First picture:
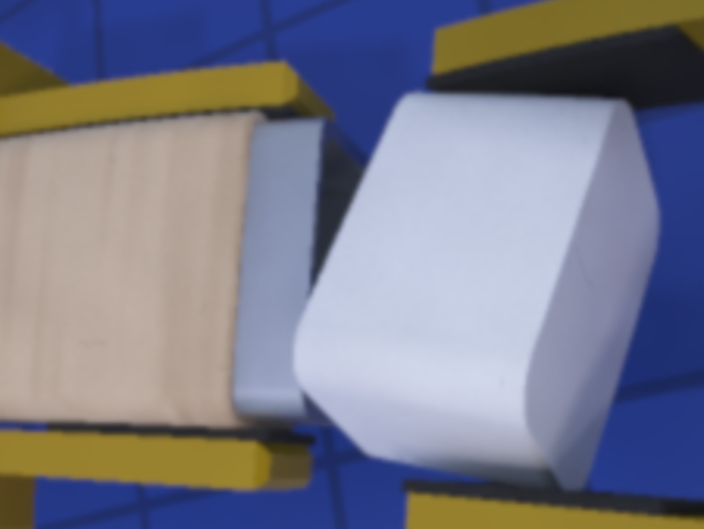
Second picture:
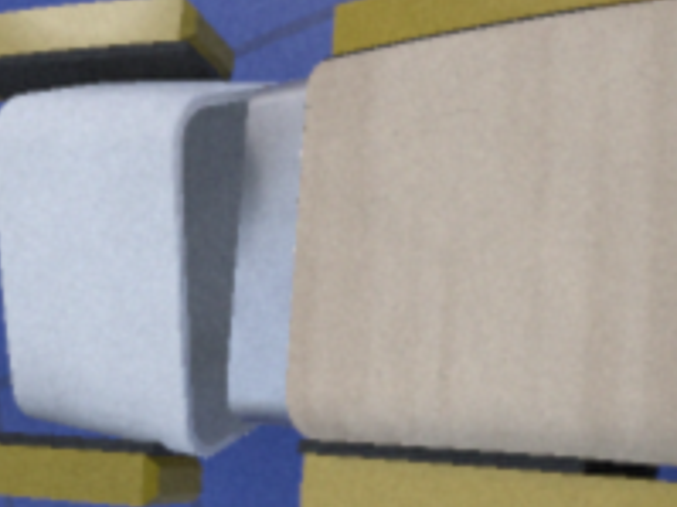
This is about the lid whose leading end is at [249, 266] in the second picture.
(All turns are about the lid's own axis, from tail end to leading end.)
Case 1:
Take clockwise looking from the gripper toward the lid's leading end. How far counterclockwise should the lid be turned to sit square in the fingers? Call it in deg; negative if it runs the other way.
22
